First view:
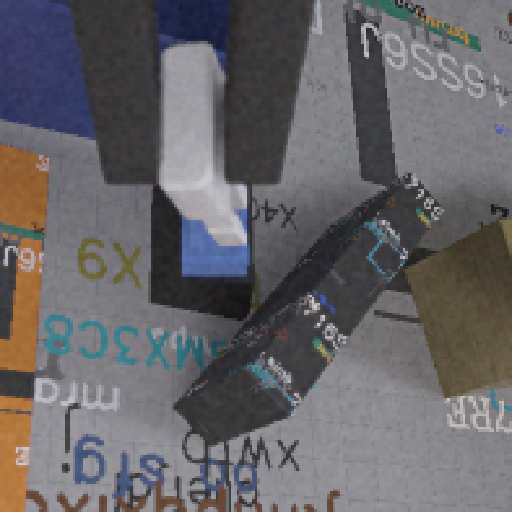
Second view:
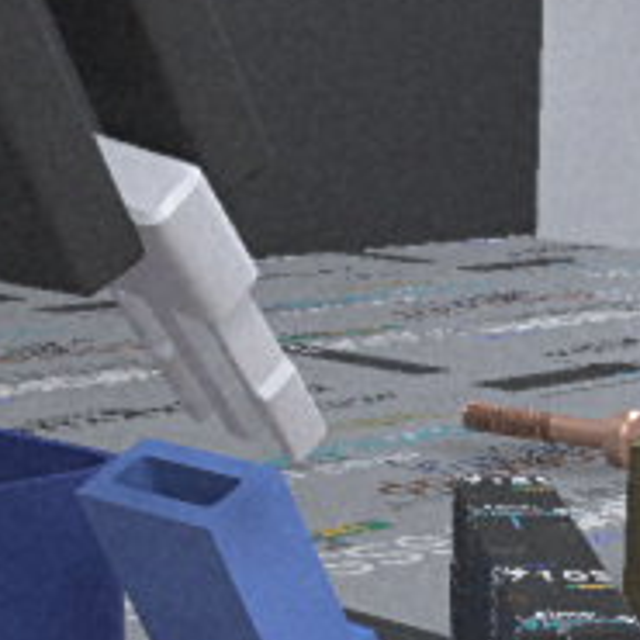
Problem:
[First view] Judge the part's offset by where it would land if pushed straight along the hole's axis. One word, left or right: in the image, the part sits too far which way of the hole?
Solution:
right

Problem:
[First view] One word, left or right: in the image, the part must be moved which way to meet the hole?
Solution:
left

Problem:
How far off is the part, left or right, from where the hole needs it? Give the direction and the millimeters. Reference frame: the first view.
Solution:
4.4 mm right

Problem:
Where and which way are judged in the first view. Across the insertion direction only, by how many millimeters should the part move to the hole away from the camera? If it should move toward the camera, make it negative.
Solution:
+19.6 mm

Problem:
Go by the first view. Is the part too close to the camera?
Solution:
Yes.

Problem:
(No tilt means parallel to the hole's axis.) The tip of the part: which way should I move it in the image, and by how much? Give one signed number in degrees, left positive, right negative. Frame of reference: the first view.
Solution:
12°

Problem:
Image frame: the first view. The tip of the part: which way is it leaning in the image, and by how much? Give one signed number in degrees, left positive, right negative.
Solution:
-12°

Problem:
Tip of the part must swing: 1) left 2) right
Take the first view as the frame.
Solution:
1

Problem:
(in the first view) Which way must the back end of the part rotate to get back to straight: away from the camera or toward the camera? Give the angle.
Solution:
Away from the camera, 11°

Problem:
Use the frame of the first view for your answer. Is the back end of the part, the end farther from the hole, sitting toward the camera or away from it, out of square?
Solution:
Toward the camera
